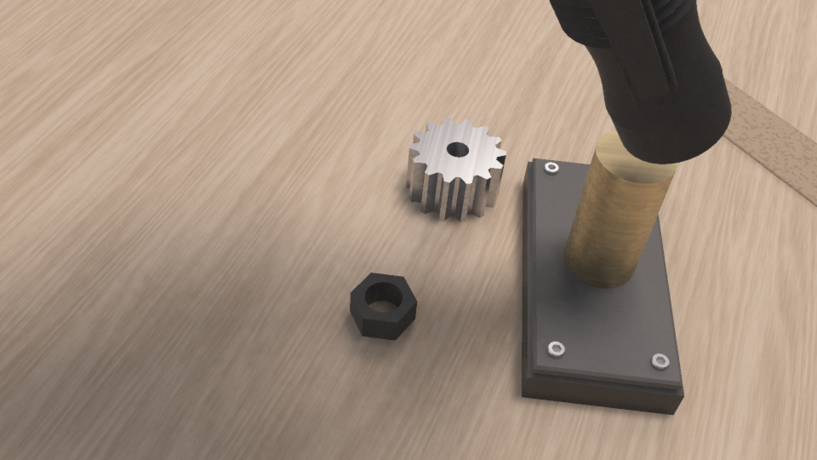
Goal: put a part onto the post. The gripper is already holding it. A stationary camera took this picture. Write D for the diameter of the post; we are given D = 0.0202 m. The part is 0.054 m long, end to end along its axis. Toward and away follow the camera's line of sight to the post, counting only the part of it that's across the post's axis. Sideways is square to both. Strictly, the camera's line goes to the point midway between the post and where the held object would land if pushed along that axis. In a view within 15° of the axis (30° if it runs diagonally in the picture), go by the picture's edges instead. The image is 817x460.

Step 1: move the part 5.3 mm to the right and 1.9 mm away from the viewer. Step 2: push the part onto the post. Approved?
Not yet. That move goes the wrong way. Tilt the part's back end 24 degrees to the right and 20 degrees away from the viewer, pivoting on its bottom. Shift the part 5.3 mm to the left and 1.9 mm away from the viewer. Then guide it straight on.

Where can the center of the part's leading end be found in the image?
(673, 119)

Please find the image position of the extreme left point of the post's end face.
(597, 142)

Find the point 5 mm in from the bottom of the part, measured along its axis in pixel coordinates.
(669, 106)

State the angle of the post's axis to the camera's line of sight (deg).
51 degrees

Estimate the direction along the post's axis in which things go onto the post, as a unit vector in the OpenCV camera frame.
[-0.06, 0.67, 0.74]

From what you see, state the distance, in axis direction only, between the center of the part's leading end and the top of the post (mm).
14.9 mm

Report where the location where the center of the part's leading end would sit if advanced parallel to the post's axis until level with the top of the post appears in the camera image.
(656, 166)

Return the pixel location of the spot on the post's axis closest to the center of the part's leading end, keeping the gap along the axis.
(653, 108)
